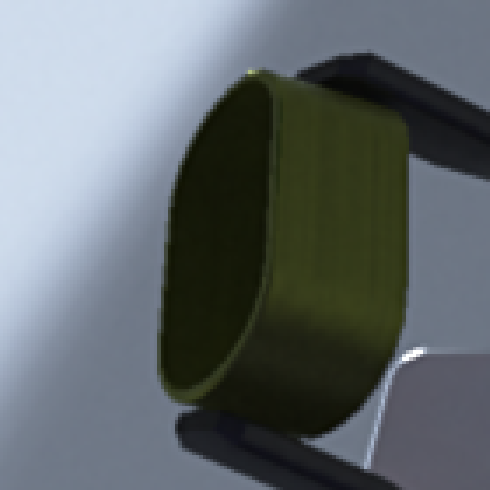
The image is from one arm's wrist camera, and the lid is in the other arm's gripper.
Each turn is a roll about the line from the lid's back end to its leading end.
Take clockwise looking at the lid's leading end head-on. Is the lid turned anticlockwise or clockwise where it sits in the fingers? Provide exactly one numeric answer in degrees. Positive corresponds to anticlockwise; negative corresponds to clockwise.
19
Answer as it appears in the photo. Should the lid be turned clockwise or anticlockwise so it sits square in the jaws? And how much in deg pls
clockwise, 19°
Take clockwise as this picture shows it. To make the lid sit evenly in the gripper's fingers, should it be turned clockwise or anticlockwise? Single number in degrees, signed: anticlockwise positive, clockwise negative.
-19
